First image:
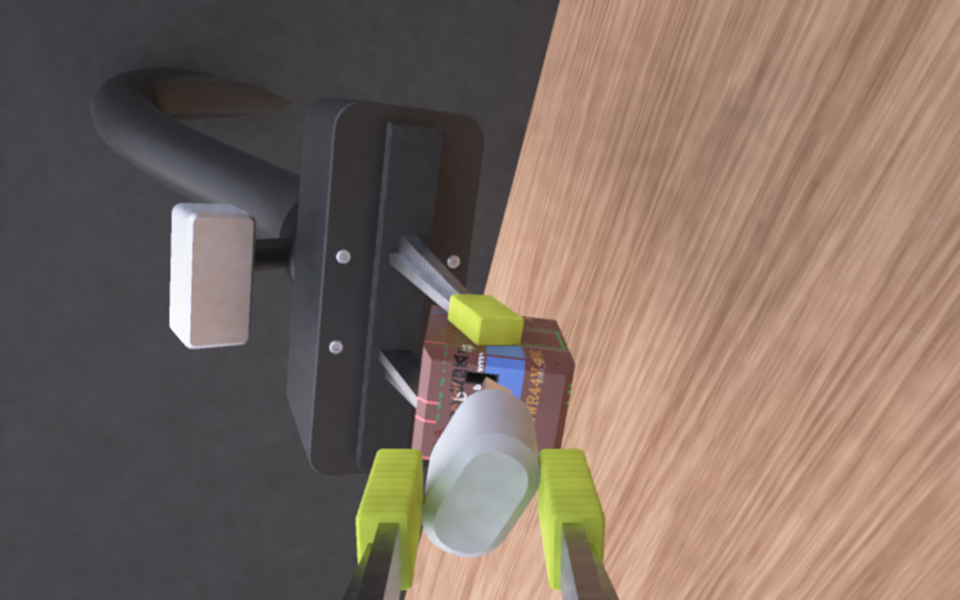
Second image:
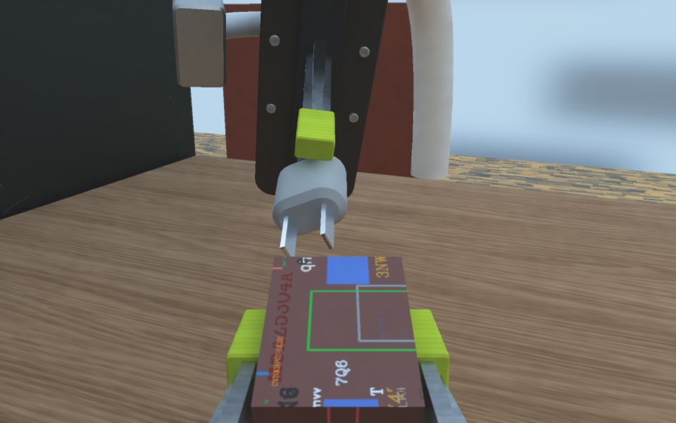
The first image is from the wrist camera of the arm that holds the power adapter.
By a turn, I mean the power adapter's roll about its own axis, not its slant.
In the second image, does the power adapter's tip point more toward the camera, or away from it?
Toward

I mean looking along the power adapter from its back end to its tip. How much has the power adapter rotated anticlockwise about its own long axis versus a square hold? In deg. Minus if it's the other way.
-30

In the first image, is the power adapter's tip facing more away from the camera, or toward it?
Away
